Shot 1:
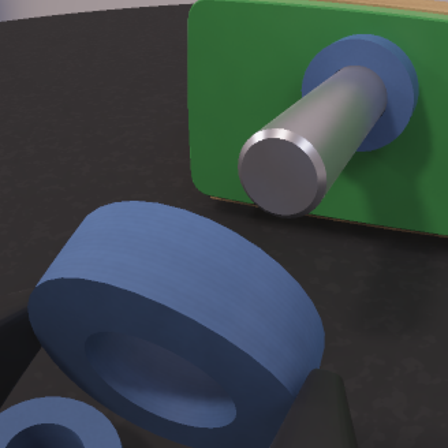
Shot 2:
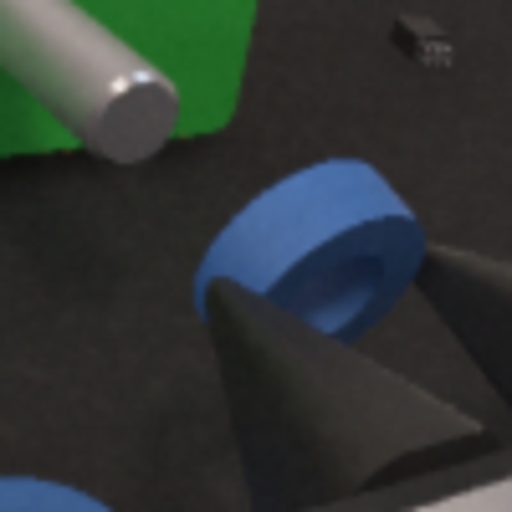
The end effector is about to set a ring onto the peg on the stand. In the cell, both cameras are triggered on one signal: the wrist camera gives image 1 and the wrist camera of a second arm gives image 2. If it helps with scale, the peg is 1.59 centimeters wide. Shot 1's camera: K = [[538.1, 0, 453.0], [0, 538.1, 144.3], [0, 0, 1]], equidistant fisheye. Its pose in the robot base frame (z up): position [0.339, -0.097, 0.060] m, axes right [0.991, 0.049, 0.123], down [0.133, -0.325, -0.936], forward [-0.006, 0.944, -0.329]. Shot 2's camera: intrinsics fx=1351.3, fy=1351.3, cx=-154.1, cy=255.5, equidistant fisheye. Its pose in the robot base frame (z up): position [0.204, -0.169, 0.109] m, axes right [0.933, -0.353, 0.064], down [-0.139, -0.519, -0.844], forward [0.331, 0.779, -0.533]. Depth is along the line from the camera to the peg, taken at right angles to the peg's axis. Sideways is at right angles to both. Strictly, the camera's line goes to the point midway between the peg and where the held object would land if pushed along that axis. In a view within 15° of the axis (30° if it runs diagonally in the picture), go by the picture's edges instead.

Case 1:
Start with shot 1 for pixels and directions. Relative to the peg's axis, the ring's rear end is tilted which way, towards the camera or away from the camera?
Away
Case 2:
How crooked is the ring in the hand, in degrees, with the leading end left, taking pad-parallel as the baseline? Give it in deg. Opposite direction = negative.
3
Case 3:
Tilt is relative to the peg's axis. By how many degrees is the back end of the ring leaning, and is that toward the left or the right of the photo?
11°, toward the right.
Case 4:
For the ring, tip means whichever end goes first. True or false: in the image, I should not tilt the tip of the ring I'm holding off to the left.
True
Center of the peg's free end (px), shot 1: (278, 177)
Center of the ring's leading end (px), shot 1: (192, 307)
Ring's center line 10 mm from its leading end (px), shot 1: (158, 383)
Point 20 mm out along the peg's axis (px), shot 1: (225, 235)
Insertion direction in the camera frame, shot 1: [0.07, -0.32, 0.94]
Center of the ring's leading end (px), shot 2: (289, 244)
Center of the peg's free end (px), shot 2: (137, 122)
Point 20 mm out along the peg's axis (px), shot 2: (210, 188)
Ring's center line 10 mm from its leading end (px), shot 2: (331, 299)
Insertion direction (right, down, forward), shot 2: [-0.34, -0.52, 0.78]
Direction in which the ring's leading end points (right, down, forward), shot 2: [-0.36, -0.70, 0.61]
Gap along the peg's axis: 35.1 mm
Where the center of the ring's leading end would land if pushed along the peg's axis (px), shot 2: (153, 123)
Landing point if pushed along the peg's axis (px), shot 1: (295, 181)
